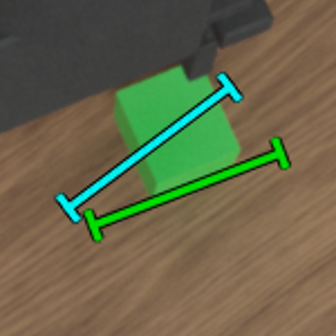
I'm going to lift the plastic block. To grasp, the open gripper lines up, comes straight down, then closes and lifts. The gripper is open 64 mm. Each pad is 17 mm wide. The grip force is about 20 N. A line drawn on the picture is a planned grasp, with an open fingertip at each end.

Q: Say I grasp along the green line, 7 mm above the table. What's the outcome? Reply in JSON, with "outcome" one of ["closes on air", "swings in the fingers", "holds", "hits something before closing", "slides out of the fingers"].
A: {"outcome": "holds"}
